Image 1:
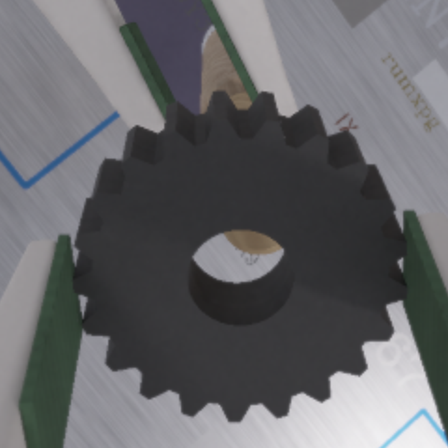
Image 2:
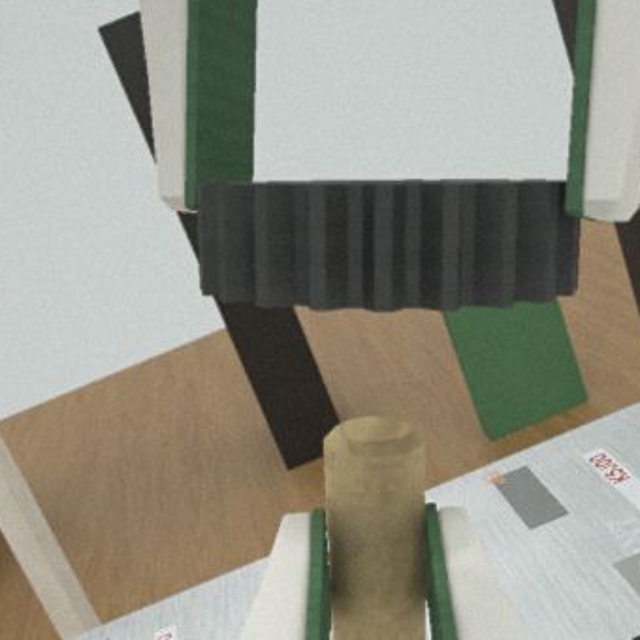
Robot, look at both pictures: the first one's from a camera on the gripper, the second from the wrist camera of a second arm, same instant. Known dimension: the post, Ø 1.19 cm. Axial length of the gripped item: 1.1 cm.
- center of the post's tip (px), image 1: x=260, y=220
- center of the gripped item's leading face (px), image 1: x=237, y=238
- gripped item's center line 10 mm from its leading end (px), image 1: x=240, y=274
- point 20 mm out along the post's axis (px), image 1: x=267, y=271
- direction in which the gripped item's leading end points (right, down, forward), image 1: [-0.01, -0.33, 0.95]
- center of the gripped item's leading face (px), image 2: x=386, y=287
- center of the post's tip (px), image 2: x=373, y=428
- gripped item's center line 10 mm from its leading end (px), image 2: x=386, y=193
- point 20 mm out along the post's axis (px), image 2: x=368, y=260
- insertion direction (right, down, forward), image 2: [0.04, 0.95, 0.31]
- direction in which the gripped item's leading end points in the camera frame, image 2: [0.01, 0.97, 0.23]
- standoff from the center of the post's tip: 18 mm
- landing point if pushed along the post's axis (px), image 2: x=390, y=442
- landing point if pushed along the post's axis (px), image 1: x=234, y=196

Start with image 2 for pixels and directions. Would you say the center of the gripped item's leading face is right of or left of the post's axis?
right

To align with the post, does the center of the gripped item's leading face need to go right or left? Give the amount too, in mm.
2 mm left

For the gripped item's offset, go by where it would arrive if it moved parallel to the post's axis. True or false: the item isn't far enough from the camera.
True

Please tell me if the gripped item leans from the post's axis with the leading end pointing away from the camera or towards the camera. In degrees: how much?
4.8° towards

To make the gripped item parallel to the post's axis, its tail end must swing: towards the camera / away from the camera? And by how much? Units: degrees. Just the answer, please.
4.8° towards

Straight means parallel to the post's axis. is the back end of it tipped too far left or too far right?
right

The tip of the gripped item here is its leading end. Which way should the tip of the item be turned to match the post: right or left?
Right

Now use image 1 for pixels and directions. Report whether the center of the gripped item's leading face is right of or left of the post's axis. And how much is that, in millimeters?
3 mm left
